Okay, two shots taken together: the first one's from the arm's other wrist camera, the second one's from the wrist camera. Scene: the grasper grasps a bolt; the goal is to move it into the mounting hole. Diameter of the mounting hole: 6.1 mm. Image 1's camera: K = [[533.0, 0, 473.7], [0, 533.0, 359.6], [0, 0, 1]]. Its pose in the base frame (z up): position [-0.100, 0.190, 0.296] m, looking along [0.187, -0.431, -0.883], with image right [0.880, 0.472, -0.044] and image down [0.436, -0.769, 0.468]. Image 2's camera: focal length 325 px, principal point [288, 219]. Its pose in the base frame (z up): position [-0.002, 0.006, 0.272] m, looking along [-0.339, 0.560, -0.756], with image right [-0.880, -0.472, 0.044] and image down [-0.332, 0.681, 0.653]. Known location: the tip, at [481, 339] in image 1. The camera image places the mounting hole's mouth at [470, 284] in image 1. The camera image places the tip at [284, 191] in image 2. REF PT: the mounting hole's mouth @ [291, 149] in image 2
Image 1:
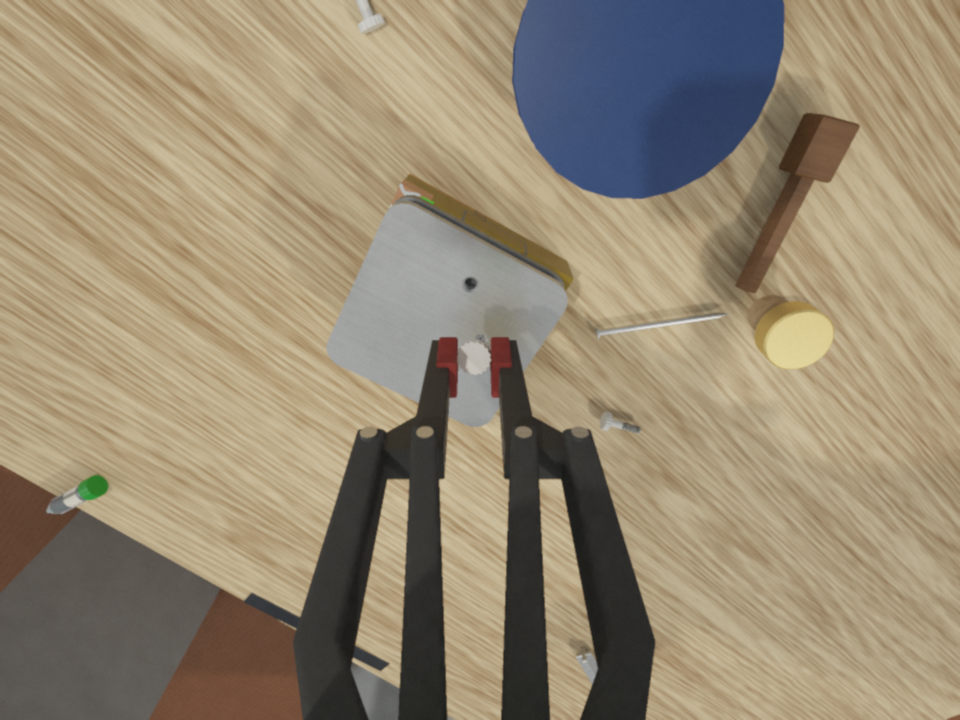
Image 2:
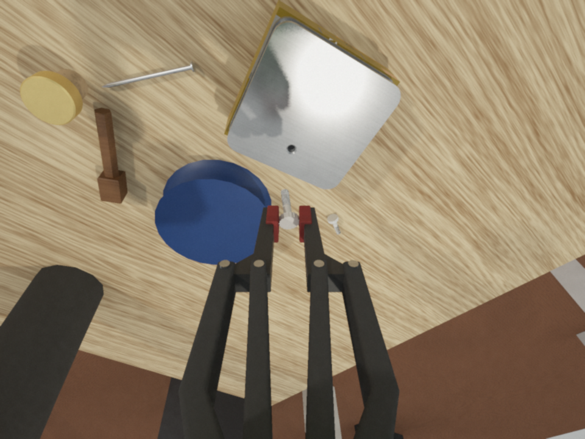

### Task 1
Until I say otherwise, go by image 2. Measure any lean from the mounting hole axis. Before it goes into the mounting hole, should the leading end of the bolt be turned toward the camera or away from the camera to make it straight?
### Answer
away
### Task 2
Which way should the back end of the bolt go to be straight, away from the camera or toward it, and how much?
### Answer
Toward the camera, 11 degrees.
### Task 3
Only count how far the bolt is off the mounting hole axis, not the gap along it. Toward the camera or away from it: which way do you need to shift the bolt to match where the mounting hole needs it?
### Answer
Away
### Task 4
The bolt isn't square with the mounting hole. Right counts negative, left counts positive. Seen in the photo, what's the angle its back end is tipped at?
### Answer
-3°
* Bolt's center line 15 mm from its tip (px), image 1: [476, 350]
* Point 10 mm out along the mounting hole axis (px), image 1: [469, 291]
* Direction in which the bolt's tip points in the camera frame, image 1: [0.12, -0.30, 0.95]
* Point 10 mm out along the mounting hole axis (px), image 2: [292, 156]
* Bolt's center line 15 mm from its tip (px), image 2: [287, 209]
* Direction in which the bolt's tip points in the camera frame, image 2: [-0.12, -0.78, 0.62]
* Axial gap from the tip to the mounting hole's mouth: 5.7 cm
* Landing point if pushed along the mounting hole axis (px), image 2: [282, 147]
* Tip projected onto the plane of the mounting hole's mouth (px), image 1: [484, 288]
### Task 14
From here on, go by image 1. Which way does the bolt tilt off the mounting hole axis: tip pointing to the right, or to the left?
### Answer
Right
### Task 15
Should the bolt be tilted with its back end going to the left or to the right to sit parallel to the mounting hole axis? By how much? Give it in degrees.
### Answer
5° right
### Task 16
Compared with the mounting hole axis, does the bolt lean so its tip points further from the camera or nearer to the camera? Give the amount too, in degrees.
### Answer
10° further
